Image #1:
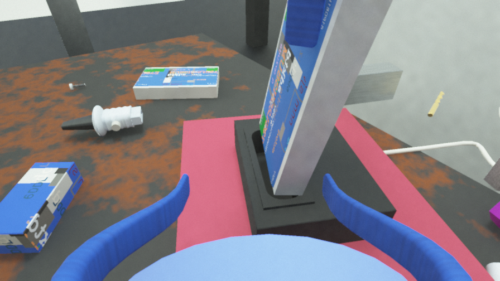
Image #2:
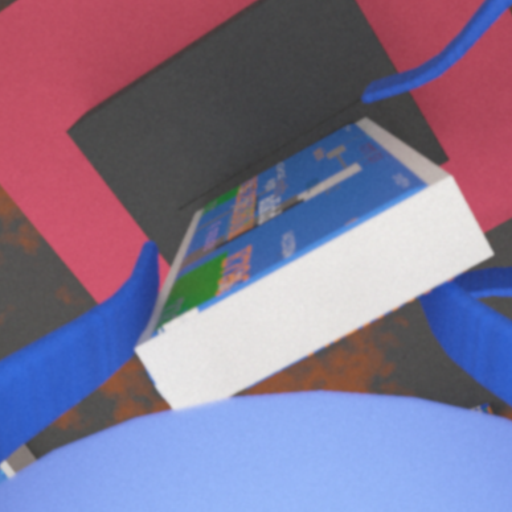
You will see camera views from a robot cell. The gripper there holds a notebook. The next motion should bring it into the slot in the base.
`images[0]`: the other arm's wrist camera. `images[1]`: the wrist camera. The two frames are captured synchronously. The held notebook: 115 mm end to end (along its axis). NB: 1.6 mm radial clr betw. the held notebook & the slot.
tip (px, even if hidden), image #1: [278, 153]
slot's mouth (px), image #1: [273, 159]
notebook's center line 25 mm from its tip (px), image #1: [286, 126]
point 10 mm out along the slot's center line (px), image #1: [274, 148]
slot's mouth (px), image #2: [294, 188]
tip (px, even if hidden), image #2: [290, 187]
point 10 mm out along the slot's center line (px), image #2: [295, 199]
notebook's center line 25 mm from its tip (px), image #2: [293, 202]
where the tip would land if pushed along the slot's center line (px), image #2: [290, 182]
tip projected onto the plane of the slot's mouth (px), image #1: [277, 158]

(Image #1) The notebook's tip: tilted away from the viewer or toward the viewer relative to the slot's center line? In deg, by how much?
away, 3.0°

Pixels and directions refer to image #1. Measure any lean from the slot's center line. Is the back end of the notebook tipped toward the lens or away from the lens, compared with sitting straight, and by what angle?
Toward the lens, 3.0°

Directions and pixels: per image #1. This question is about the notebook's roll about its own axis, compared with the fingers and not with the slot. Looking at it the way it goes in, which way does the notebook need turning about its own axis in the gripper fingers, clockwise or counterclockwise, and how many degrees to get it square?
29.7° clockwise

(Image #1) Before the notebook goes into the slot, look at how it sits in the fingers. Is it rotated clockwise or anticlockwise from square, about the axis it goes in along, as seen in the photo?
It's rotated anticlockwise from square.

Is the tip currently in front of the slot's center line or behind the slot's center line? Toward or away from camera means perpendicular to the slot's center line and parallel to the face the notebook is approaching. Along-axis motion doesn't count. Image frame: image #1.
behind

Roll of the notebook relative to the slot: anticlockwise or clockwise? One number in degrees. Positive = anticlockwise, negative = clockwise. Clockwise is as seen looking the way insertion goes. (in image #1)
-3.0

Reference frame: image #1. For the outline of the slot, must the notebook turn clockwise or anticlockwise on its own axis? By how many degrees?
anticlockwise, 3.0°

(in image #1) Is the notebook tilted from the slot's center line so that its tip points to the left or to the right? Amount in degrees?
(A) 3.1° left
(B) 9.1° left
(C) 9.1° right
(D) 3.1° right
B

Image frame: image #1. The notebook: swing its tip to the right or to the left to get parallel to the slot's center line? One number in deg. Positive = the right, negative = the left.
9.1

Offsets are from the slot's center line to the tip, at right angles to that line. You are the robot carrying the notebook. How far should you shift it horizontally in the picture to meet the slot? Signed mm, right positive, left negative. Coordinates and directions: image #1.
-2.7 mm

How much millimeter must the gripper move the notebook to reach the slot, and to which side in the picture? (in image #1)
2.7 mm to the left

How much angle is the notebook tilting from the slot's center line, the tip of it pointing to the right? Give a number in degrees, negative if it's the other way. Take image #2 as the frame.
-1.1

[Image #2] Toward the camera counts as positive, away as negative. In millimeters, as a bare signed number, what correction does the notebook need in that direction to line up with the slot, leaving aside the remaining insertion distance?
-2.5
